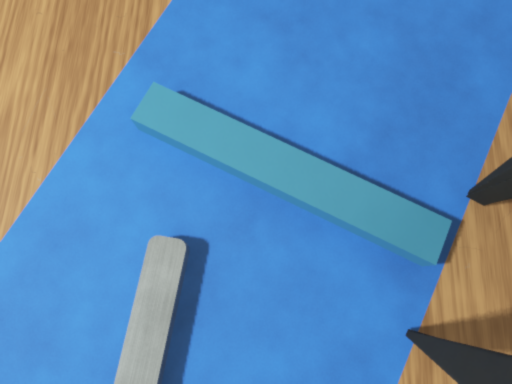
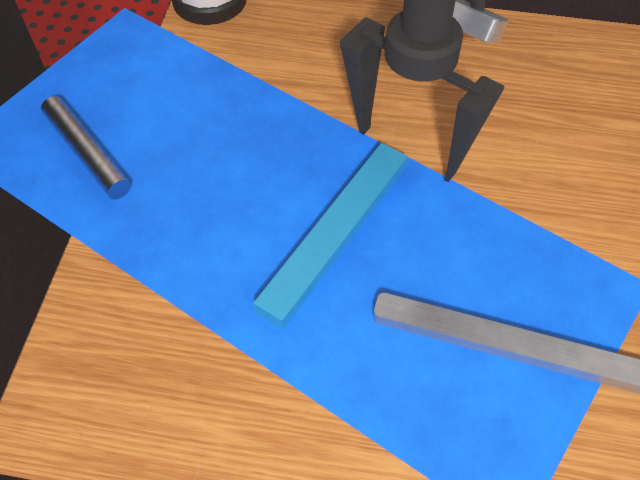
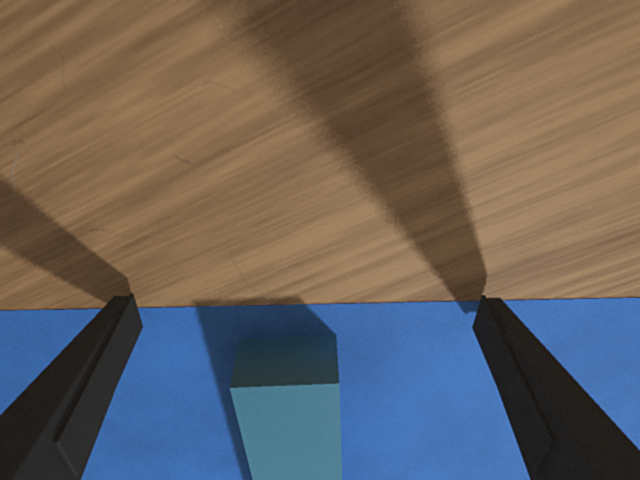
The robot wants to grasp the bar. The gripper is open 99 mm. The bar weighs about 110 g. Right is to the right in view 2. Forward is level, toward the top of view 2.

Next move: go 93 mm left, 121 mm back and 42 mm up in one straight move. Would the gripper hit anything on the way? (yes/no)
no
